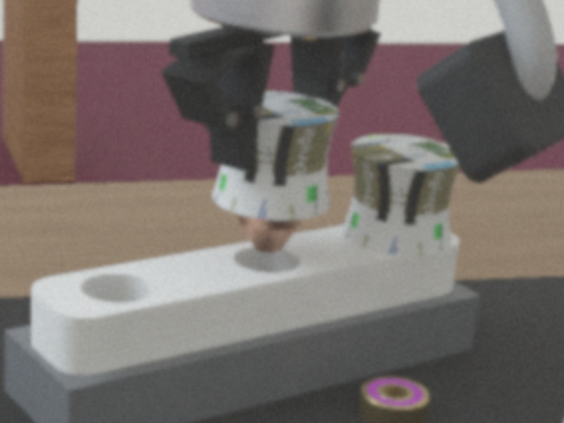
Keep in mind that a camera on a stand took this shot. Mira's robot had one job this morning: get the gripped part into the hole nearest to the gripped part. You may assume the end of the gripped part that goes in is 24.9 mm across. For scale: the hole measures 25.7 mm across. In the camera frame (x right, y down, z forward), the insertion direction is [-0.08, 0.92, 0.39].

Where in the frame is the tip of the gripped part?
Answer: [267, 247]

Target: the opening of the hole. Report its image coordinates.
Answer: [266, 259]

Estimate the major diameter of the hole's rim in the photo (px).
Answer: 67

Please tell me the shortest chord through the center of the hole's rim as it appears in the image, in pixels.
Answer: 25

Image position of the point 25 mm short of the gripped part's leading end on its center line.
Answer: [272, 186]

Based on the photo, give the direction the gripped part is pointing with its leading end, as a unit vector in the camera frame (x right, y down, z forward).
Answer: [-0.08, 0.92, 0.39]

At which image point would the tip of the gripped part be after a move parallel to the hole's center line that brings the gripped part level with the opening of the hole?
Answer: [267, 253]

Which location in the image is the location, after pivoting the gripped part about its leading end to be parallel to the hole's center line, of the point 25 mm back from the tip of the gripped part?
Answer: [272, 186]

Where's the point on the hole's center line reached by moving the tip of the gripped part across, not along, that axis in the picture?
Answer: [267, 253]

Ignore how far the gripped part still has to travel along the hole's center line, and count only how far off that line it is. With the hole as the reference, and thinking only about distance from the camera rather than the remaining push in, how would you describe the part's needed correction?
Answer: Closer to the camera

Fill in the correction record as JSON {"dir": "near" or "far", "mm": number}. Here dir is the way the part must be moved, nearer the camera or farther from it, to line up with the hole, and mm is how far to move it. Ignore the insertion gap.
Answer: {"dir": "near", "mm": 6}

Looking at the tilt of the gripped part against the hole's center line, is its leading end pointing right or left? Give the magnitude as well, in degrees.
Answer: 0 deg
